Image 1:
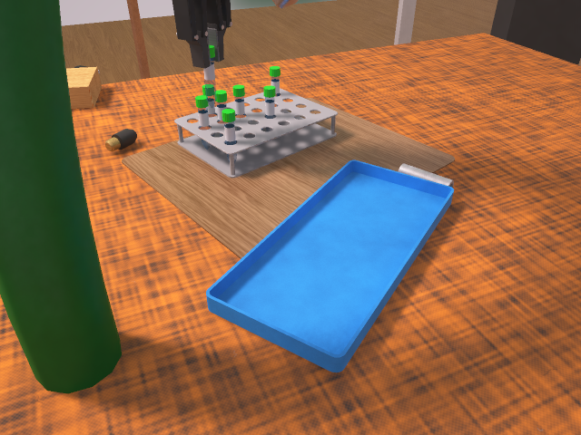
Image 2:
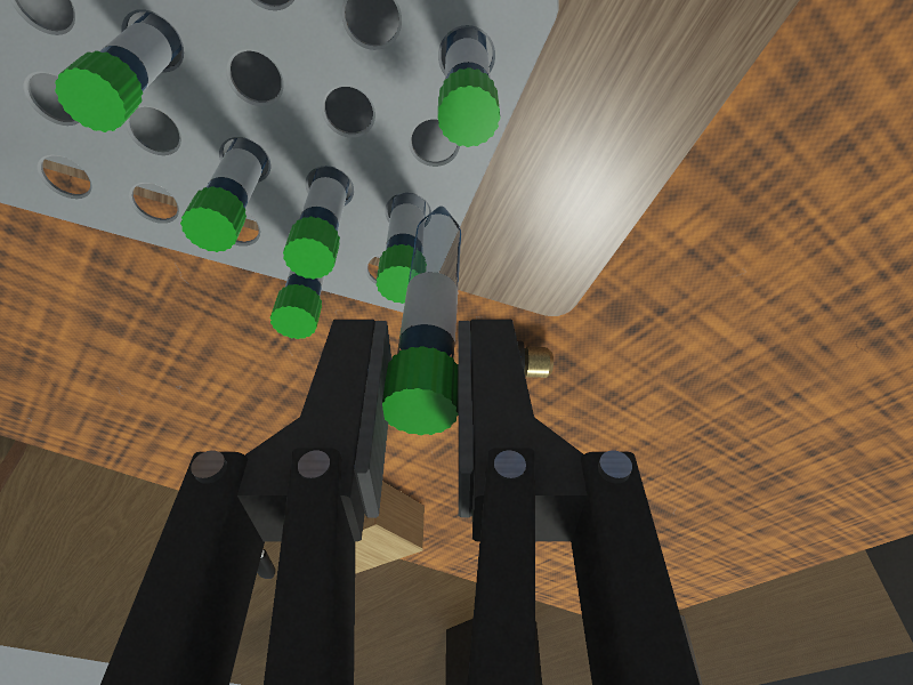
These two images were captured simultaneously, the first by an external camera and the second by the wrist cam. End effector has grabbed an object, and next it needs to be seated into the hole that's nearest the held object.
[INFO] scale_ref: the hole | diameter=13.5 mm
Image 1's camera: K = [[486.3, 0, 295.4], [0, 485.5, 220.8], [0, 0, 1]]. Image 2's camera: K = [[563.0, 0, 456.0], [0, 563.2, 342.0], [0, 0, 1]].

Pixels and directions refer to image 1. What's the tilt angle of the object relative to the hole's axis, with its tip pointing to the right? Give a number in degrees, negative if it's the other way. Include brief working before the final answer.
Tip at [211, 107]
30 mm back along its center line: [209, 80]
If it were straight, that would be at [209, 80]
The difference has a component of 0.8 px to the right
At about 0.97 px/mm, that's 0.8 / 0.97 = 0.8 mm
Its back end leans asin(0.8 / 30) = 2° that way, so its tip points to the left
Answer: -2
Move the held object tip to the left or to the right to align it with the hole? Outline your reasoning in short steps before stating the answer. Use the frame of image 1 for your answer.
Tip at [211, 107], hole at [217, 134]
Gap along the axis ≈ 32.1 mm
Pushed straight in, it lands at [214, 134]
Its miss has a component of 2.9 px to the left
Scale that way ≈ 0.9 px/mm
Offset = 2.9 / 0.9 = 3.2 mm
Answer: right
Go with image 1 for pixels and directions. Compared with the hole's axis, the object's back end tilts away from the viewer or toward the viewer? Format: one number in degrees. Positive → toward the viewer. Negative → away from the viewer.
-2
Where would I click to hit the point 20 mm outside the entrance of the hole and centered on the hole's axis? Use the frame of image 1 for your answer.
[215, 117]
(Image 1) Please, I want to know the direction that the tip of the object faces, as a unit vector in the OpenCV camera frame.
[-0.03, 0.84, 0.55]
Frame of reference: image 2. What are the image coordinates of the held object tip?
[441, 210]
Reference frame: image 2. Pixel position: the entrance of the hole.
[434, 143]
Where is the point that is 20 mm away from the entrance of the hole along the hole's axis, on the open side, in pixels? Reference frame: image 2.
[432, 178]
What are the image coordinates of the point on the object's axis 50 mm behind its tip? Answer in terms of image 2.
[425, 354]
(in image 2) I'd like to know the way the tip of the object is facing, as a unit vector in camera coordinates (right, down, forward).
[0.04, -0.72, 0.69]
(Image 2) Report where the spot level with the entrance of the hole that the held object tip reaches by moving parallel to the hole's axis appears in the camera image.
[443, 149]
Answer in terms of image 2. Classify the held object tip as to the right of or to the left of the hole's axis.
right
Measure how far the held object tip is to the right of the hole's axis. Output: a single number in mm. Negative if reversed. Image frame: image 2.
2.7
